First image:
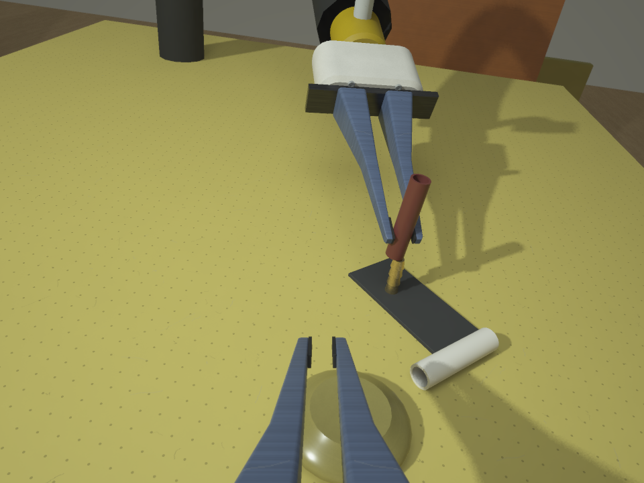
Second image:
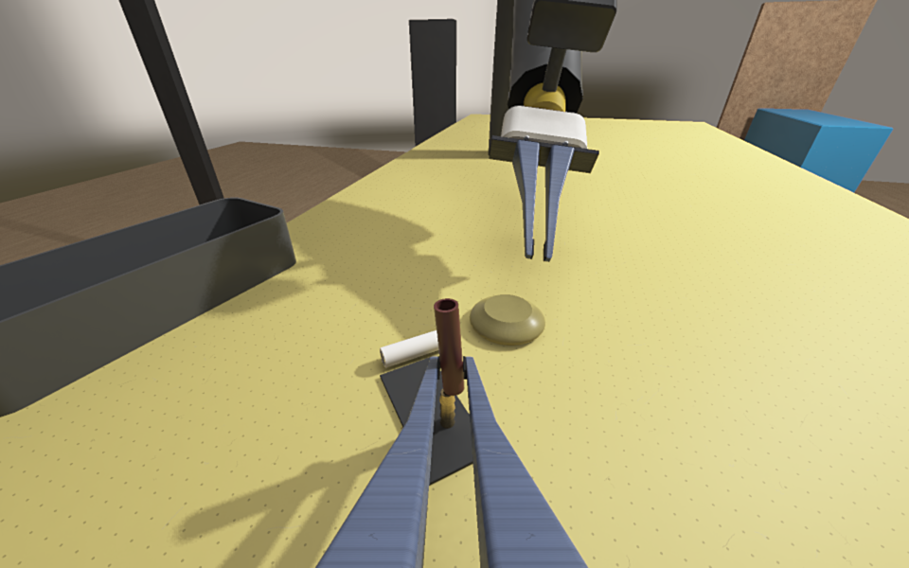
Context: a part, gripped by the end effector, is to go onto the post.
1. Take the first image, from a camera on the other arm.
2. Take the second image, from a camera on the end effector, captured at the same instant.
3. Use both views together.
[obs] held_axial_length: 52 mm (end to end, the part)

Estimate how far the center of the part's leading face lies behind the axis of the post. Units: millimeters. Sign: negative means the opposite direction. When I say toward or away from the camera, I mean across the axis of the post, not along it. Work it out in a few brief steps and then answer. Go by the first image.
The first image: bottom at (394, 254), post at (399, 258)
The second image: bottom at (453, 388), post at (447, 392)
Let g be the gap along the axis, d the offset away from the first image's camera, and s the offset to the right in the first image
s ≈ -3.3 mm
In the first image it looks 1.7 mm out along the axis: 0.82 g + 0.58 d = 1.7
In the second image it looks 2.1 mm out along the axis: 0.65 g - 0.69 d + 0.31 s = 2.1
Solving: g = 3.2 mm, d = -1.5 mm
So: -1.5

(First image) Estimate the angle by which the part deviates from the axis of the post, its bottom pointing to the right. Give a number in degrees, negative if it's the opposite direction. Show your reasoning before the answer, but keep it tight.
Bottom at (394, 254)
50 mm back along its center line: (419, 182)
If it were straight, that would be at (412, 180)
The difference has a component of 7.5 px to the right
At about 1.89 px/mm, that's 7.5 / 1.89 = 4.0 mm
Its back end leans asin(4.0 / 50) = 5° that way, so its bottom points to the left
So: -5
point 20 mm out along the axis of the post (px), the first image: (406, 231)
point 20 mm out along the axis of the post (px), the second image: (446, 364)
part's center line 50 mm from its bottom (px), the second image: (446, 309)
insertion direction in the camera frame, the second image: [0.00, 0.84, 0.54]
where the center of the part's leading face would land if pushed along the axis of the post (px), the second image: (453, 392)
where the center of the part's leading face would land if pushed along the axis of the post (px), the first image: (393, 258)

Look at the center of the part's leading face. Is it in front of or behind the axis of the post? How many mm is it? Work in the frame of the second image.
behind, 0.1 mm

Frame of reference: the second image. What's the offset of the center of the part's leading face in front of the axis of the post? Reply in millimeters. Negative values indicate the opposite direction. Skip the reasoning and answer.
-0.1
